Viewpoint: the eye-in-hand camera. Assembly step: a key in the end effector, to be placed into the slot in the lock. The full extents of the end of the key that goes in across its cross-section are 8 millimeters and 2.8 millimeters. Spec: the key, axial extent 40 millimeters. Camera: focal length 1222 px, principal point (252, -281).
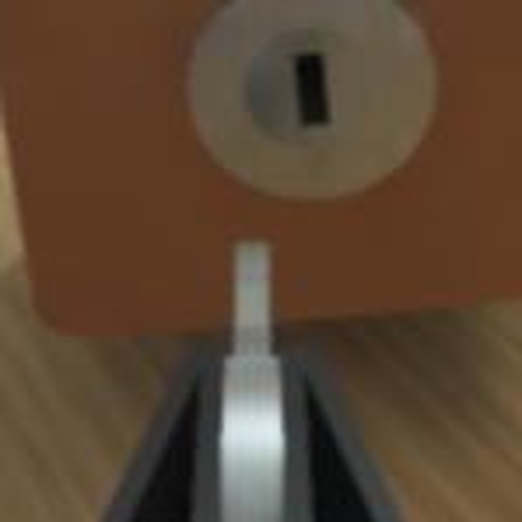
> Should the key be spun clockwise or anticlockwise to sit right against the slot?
anticlockwise
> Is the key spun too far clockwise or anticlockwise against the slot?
clockwise
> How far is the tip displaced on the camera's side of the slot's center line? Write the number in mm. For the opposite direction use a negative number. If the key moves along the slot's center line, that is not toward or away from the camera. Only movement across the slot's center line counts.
-7.3
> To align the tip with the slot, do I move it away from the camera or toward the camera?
Toward
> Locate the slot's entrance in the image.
(311, 89)
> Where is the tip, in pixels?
(252, 254)
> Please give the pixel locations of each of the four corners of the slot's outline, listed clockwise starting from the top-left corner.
(292, 54), (323, 51), (330, 124), (300, 127)
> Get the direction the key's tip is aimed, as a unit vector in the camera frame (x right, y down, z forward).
[0.00, -0.23, 0.97]
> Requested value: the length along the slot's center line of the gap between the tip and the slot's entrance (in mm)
15.7 mm
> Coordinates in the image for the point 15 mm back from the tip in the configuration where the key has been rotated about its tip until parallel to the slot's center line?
(252, 378)
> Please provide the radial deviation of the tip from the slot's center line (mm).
9.7 mm
